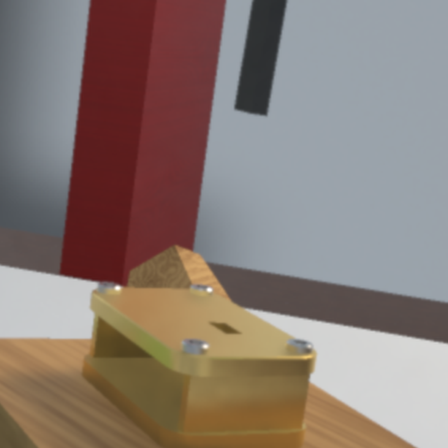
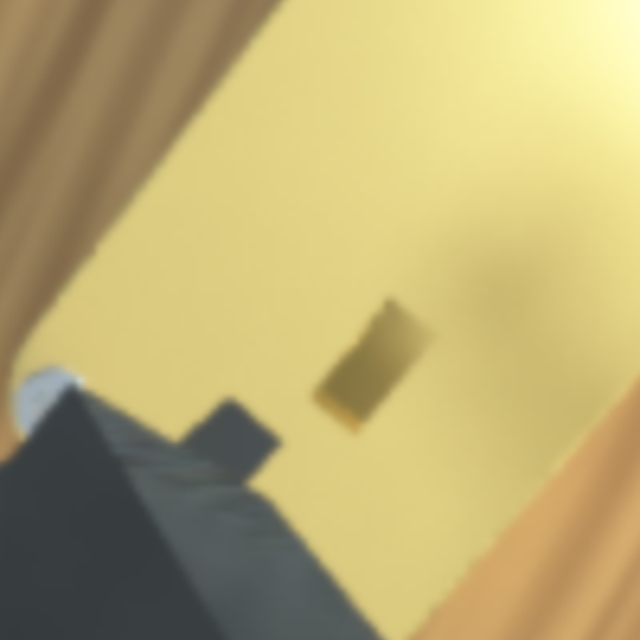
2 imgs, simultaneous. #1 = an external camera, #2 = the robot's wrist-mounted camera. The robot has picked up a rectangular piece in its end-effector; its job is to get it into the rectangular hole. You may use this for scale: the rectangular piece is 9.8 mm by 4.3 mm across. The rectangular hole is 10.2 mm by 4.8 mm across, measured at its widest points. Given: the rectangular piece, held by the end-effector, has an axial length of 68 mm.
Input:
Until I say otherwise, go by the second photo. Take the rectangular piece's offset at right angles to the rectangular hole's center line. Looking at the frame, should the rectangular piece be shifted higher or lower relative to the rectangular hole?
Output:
Lower
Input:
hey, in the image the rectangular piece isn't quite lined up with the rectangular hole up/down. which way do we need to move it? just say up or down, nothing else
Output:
down
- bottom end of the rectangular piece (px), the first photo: [250, 112]
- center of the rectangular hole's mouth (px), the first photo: [225, 328]
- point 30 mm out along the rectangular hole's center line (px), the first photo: [241, 211]
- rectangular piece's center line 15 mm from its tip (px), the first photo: [260, 51]
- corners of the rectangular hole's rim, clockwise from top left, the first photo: [207, 322], [224, 322], [243, 333], [226, 333]
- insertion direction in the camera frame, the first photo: [-0.12, 0.98, 0.19]
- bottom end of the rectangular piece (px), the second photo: [205, 477]
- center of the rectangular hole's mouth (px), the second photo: [372, 367]
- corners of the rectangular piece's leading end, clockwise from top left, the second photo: [230, 394], [284, 442], [182, 558], [128, 512]
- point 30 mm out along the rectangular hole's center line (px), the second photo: [291, 431]
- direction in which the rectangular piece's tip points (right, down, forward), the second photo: [0.33, -0.27, 0.91]
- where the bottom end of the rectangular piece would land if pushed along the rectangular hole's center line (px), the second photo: [372, 350]
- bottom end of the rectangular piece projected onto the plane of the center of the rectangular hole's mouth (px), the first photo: [220, 326]
